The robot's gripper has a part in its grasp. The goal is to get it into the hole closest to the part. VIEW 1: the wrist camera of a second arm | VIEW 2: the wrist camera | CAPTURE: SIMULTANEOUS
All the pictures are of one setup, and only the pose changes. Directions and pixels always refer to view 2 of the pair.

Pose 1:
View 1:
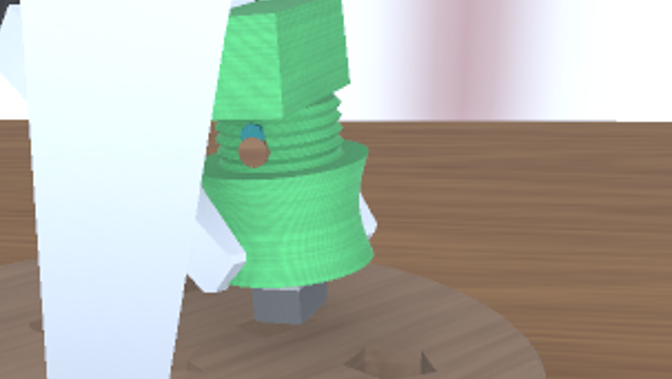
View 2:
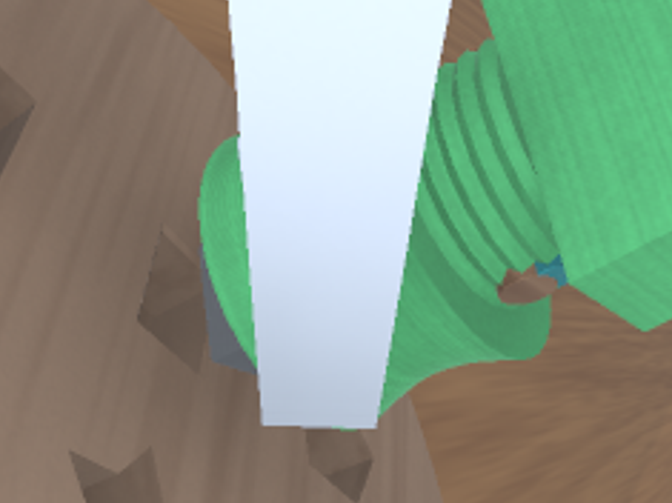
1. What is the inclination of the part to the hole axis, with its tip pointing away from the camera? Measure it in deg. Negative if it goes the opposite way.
4
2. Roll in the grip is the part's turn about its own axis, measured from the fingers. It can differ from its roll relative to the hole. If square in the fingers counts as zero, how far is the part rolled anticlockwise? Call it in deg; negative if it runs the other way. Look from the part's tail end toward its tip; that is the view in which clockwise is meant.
23
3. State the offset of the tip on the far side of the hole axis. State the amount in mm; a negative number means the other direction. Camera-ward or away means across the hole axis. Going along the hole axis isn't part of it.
3
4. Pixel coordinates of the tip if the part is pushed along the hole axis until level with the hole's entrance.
(210, 325)

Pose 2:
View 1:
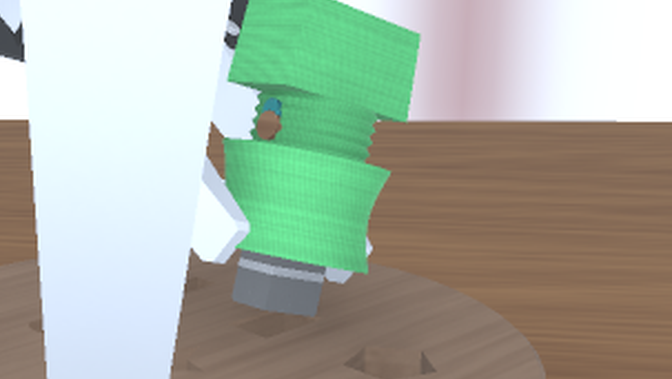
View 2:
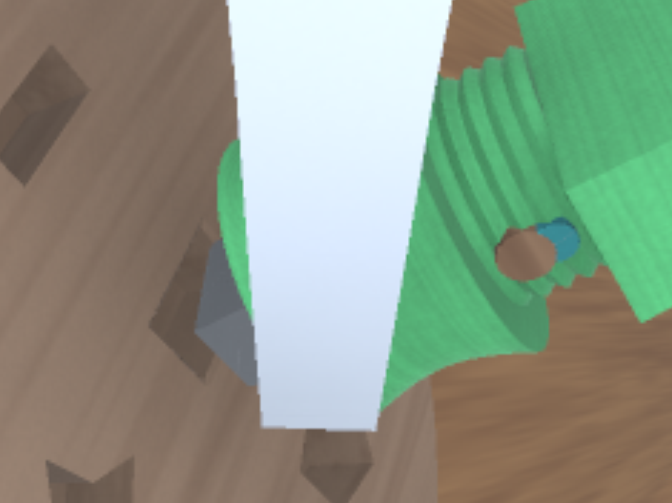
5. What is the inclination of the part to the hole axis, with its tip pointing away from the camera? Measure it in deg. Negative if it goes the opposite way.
-12
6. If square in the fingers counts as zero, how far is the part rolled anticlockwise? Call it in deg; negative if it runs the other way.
-1
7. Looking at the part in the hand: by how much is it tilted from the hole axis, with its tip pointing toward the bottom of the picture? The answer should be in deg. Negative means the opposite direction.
15
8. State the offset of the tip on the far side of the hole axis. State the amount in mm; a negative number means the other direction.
0
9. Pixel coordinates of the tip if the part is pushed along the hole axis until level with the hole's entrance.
(205, 318)

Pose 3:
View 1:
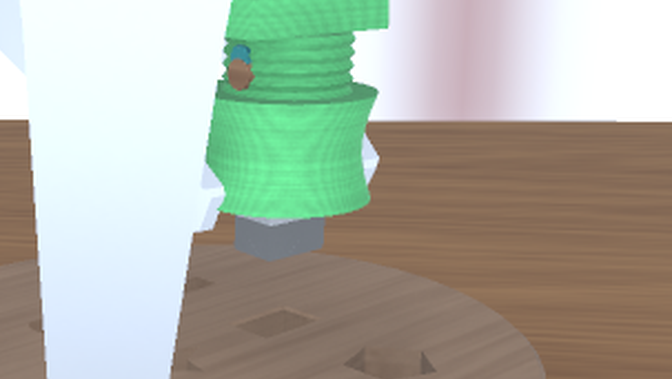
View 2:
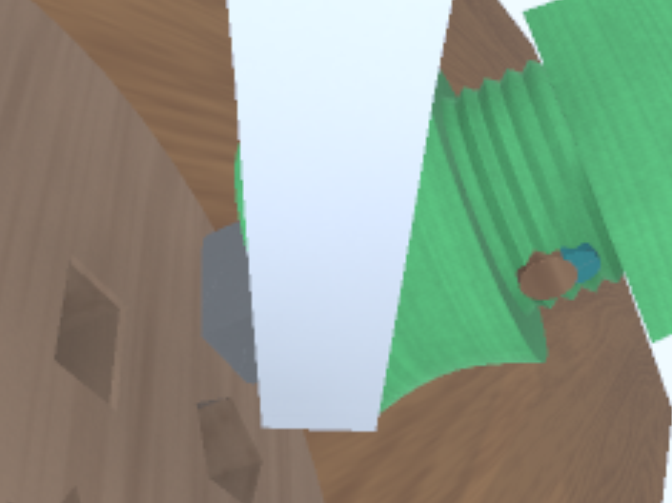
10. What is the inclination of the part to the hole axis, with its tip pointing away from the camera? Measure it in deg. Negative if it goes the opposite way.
-3
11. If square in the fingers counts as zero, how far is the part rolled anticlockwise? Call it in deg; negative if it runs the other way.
7
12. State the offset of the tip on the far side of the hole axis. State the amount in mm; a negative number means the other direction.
1
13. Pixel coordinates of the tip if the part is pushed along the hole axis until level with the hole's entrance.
(106, 358)

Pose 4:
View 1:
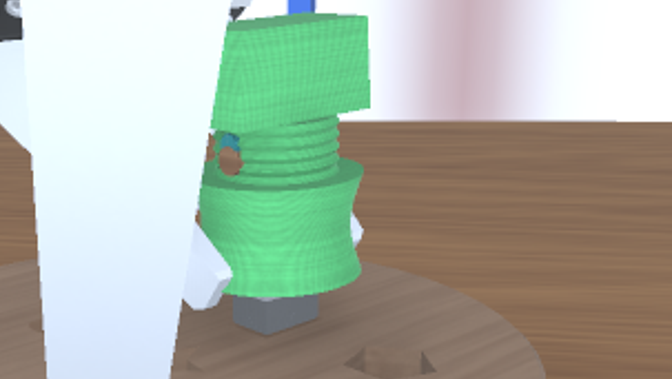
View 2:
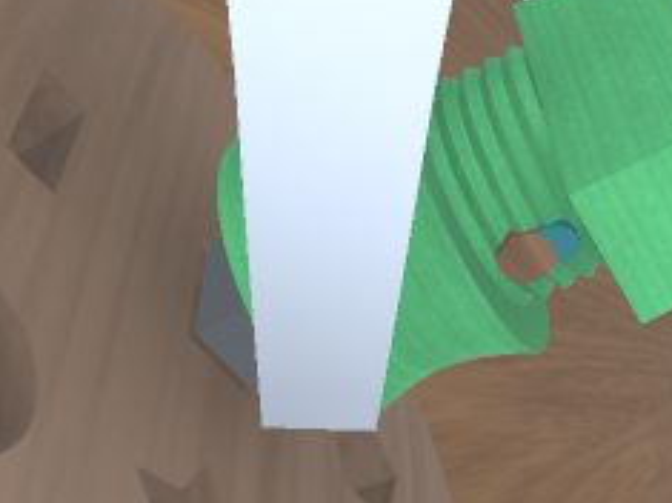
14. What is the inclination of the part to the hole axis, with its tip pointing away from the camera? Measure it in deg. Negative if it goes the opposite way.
0
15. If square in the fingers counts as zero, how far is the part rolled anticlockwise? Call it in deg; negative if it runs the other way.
0
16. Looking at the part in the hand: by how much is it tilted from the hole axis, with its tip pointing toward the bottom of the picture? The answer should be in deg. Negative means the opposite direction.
0
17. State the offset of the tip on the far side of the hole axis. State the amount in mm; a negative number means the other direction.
0
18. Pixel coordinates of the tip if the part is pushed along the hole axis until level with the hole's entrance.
(226, 315)
